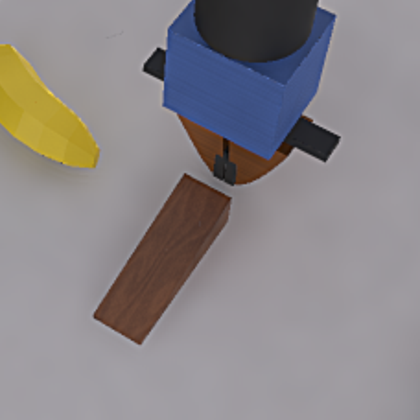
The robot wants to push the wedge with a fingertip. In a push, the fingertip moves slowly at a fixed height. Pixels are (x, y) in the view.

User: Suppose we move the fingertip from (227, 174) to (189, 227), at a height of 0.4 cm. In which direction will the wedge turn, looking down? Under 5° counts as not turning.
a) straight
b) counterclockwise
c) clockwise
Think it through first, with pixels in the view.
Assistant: In the view, it goes mostly down.
The center of mass is at (174, 245).
The push's line passes through the center of mass.
Pushing down, through the center of mass, slides it with almost no turn.
Answer: a
